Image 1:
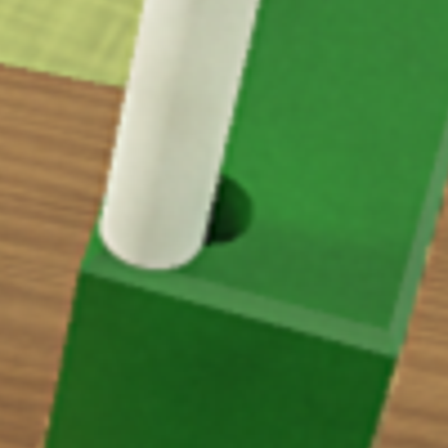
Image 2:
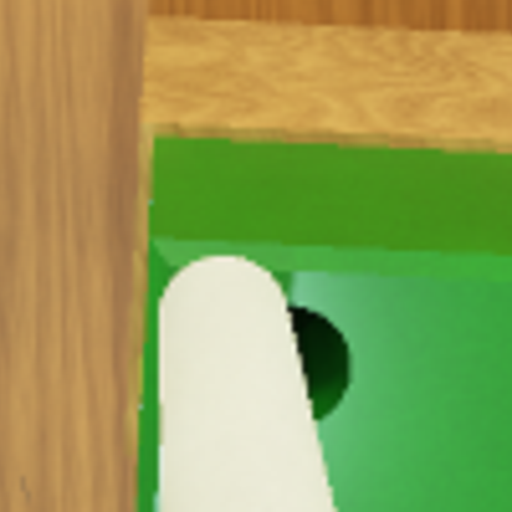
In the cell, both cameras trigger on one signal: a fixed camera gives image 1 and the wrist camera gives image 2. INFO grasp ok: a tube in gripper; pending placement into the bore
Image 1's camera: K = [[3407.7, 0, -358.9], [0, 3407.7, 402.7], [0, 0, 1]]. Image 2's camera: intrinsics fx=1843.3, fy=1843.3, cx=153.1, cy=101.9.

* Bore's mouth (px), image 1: (201, 206)
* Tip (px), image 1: (151, 230)
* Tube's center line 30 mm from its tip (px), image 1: (192, 41)
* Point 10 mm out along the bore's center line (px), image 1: (215, 146)
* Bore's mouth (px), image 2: (285, 368)
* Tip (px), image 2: (223, 318)
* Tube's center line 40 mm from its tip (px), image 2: (247, 508)
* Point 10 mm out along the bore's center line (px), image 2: (292, 409)
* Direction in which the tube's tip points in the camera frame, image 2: [0.00, -0.21, 0.98]
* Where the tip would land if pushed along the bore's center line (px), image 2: (222, 317)
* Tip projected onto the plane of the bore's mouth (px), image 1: (151, 232)
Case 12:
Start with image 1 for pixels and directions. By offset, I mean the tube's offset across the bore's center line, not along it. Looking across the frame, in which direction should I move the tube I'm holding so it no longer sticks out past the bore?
To the right.
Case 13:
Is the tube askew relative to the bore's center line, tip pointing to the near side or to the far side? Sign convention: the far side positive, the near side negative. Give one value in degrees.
-1
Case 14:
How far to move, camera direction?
5.6 mm away from the camera.
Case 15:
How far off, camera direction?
5.6 mm too close to the camera.
